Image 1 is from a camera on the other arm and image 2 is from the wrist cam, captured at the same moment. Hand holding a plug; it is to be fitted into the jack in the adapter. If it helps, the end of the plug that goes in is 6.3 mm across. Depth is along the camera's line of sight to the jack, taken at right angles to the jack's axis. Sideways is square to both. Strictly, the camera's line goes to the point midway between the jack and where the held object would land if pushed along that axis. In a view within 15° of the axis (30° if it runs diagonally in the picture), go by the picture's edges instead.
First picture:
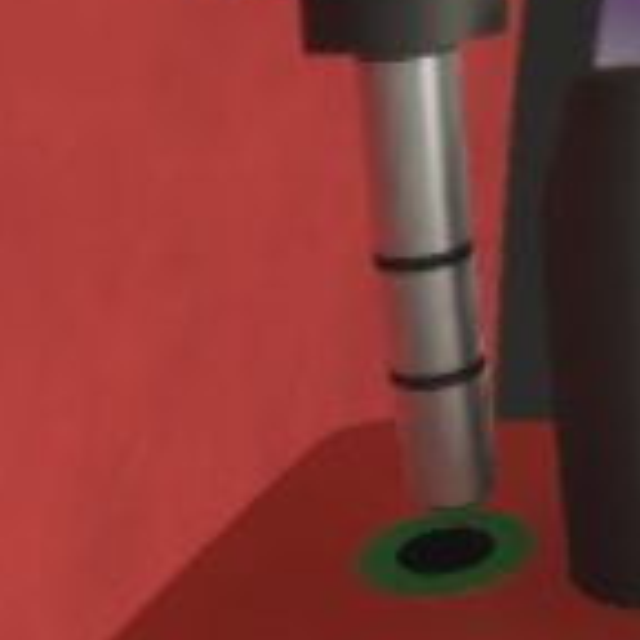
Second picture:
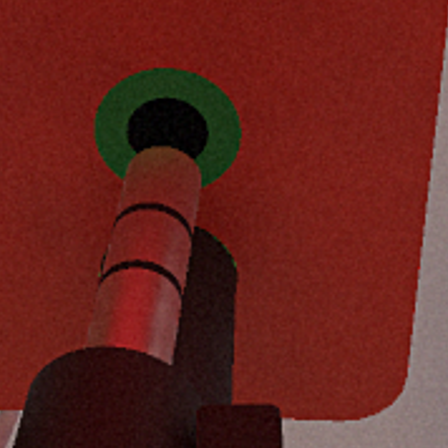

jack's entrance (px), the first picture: (445, 550)
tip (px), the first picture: (456, 496)
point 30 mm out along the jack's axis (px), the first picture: (397, 102)
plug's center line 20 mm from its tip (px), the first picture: (418, 201)
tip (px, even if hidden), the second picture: (165, 172)
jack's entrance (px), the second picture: (167, 132)
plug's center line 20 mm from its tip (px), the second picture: (134, 323)
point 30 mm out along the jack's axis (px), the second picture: (142, 360)
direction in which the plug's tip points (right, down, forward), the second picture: [0.10, -0.59, 0.80]
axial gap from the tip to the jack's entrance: 4 mm
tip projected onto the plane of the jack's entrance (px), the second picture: (167, 146)
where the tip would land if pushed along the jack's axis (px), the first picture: (464, 551)
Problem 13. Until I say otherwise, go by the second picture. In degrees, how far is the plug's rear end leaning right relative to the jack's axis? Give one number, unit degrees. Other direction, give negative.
-3
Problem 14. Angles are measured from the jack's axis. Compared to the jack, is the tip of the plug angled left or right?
Right.
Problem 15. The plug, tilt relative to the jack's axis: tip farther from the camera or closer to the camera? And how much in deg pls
1 degree closer
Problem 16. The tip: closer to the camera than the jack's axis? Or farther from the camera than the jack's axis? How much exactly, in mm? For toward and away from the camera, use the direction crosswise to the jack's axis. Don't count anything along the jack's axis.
1 mm farther
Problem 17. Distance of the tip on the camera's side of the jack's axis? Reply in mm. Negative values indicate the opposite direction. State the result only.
-1
